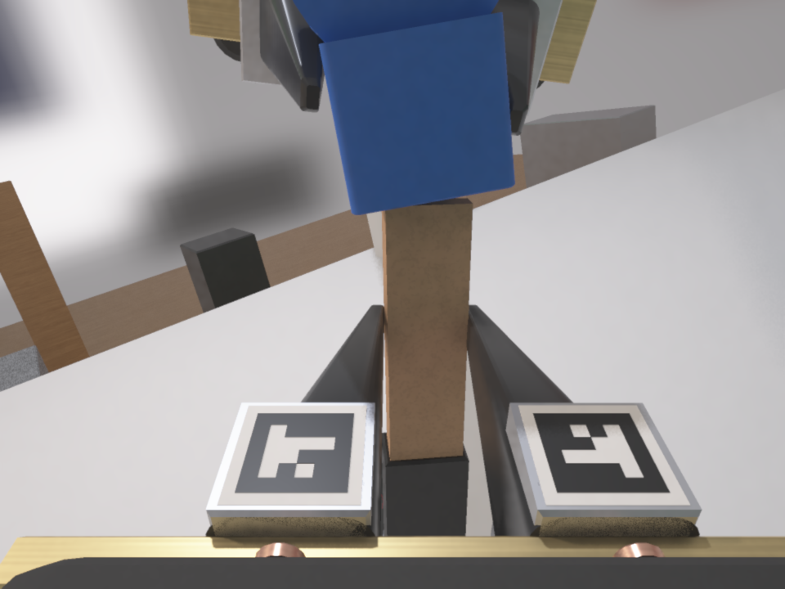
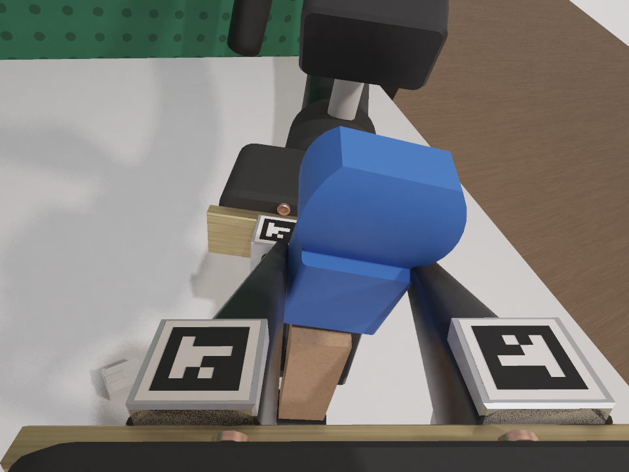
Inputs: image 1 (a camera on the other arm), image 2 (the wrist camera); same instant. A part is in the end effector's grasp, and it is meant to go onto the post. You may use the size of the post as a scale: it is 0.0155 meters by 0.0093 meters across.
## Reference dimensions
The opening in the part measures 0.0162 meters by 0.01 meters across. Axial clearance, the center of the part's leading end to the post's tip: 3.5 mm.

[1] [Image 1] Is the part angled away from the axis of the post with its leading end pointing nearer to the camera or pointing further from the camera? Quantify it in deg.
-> 1° further
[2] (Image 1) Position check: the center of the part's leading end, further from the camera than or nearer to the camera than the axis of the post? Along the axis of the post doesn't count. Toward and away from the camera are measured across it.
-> Nearer
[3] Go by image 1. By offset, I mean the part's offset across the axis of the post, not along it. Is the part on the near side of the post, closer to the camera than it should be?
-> Yes
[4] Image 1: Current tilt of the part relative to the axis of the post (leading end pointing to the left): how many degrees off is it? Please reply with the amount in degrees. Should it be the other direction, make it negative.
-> -8
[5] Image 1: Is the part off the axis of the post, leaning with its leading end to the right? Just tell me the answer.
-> Yes
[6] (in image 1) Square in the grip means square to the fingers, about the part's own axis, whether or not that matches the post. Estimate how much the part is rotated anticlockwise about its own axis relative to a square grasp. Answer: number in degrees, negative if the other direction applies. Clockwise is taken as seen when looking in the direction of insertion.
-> 0
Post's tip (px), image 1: x=425, y=199
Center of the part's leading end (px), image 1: x=425, y=188
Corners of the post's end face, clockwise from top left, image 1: x=381, y=195, x=462, y=192, x=473, y=203, x=385, y=206
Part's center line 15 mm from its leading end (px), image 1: x=412, y=95
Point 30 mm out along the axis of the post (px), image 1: x=426, y=15
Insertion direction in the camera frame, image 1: [0.01, 0.92, 0.38]
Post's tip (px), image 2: x=321, y=328
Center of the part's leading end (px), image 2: x=327, y=297
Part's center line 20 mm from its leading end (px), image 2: x=351, y=251
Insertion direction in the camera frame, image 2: [-0.12, 0.65, 0.75]
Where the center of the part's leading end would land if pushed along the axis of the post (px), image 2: x=325, y=304
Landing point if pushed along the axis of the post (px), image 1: x=425, y=209
